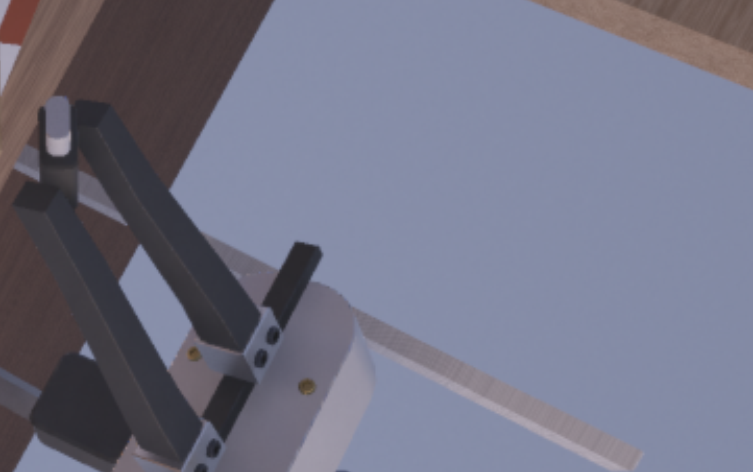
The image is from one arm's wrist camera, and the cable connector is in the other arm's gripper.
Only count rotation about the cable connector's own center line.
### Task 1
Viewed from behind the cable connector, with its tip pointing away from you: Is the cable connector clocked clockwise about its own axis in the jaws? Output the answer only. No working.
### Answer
yes

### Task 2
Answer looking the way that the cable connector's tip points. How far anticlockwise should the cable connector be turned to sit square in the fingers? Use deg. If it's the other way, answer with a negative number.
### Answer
30
